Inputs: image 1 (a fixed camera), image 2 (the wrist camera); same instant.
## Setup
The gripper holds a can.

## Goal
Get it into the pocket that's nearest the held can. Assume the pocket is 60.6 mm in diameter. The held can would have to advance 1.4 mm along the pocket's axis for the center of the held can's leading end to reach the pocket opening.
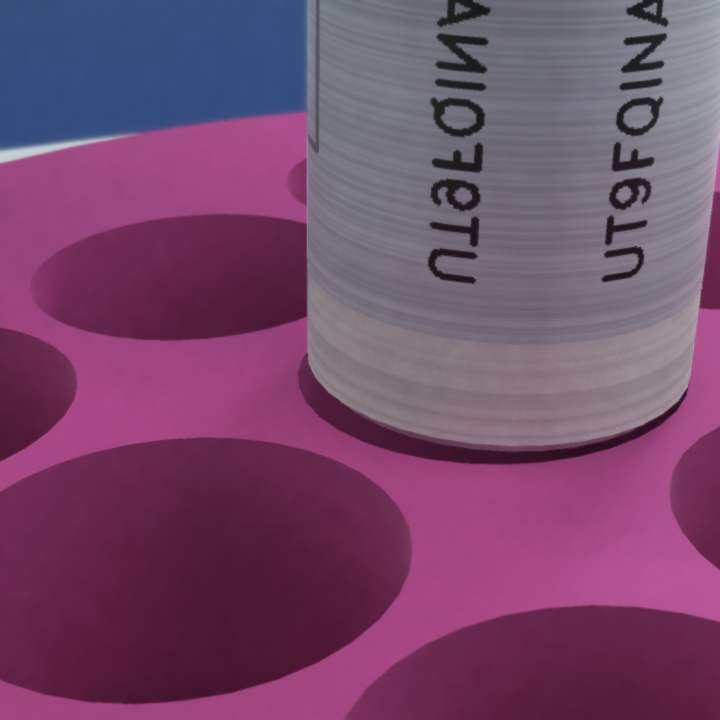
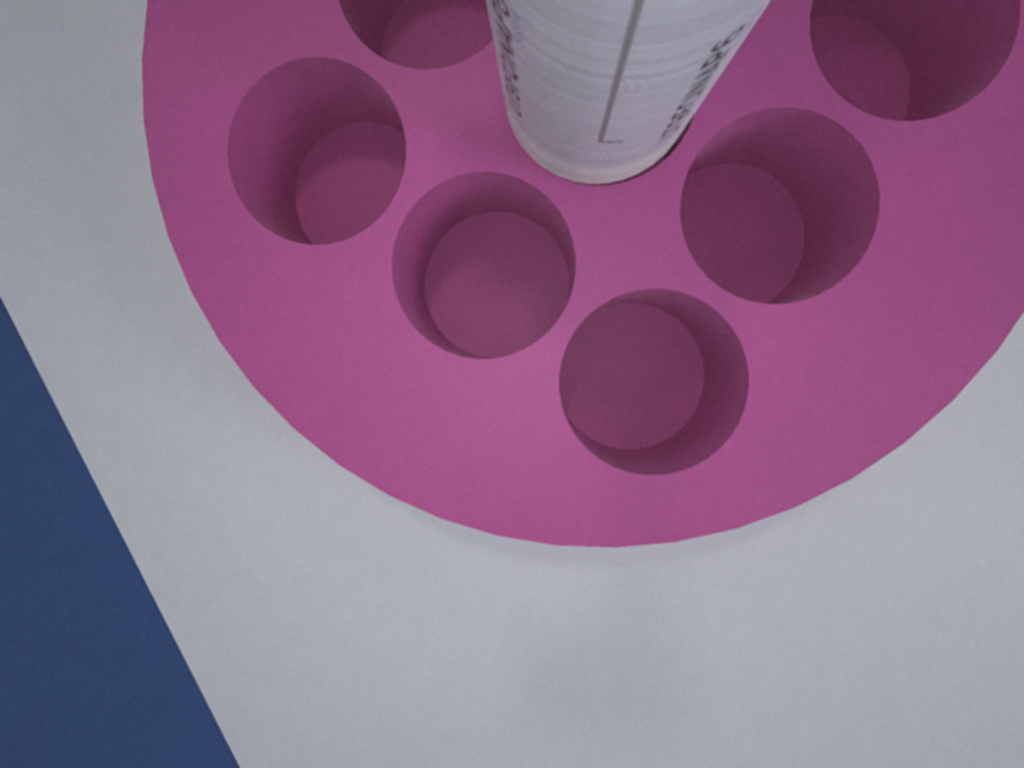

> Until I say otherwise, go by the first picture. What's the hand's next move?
Swing the can's upper end 3 deg left, pivoting on its bottom. Shift the can 0.8 mm left and 1.3 mm away from the camera. Then push it straight in.
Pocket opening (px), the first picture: (491, 368)
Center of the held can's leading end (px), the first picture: (496, 364)
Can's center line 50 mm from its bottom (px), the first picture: (516, 45)
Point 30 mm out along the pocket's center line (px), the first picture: (493, 186)
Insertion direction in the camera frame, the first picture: [0.03, 0.90, 0.43]
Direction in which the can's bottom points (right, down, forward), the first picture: [-0.01, 0.90, 0.44]
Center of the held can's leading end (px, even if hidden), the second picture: (597, 88)
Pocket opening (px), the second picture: (601, 87)
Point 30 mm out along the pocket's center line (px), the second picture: (614, 27)
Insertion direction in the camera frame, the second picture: [0.07, -0.06, 1.00]
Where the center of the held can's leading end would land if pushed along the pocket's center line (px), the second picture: (597, 90)
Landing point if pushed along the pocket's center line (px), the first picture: (496, 372)
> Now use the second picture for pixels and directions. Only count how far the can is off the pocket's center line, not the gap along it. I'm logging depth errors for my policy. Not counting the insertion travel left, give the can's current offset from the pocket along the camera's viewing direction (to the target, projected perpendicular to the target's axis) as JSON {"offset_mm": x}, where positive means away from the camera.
{"offset_mm": -1.1}
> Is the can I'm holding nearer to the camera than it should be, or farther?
It's nearer than it should be.
